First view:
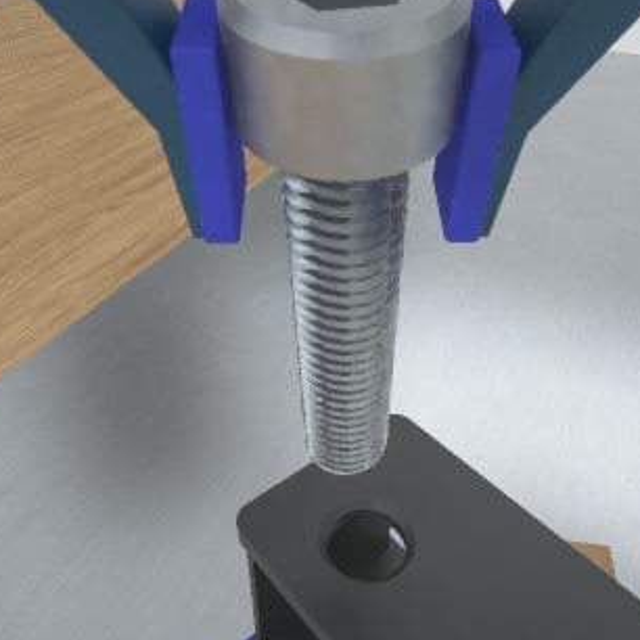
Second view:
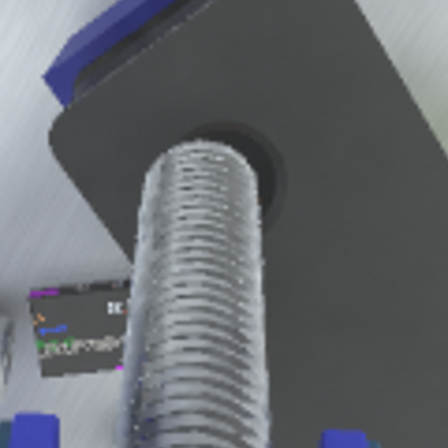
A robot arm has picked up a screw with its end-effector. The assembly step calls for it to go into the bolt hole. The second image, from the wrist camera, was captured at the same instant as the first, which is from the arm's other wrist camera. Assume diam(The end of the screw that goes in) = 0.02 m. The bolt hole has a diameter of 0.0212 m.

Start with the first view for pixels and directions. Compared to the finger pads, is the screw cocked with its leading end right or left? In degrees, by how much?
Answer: Right, 1°
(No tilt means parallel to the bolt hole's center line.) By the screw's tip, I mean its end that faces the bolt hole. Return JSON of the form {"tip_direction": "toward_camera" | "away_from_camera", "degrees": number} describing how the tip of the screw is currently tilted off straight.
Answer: {"tip_direction": "away_from_camera", "degrees": 14}
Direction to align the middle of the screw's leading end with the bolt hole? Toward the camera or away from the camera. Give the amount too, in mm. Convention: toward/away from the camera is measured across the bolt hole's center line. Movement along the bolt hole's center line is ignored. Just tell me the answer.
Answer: Toward, 4.9 mm
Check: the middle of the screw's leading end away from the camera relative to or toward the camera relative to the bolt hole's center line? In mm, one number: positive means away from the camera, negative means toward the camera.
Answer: 4.9
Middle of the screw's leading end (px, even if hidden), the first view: (346, 439)
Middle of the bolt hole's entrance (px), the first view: (366, 538)
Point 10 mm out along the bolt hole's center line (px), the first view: (367, 513)
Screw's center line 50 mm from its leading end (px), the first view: (345, 304)
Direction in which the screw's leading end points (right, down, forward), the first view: [-0.01, 0.68, 0.73]
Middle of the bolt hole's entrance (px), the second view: (223, 186)
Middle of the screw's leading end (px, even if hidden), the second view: (201, 192)
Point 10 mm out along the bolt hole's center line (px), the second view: (225, 198)
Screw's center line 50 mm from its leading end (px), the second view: (195, 358)
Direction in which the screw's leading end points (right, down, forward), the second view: [0.02, -0.62, 0.78]
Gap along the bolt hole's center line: 31.0 mm
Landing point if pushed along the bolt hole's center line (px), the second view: (196, 157)
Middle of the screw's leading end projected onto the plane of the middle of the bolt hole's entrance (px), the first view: (344, 521)
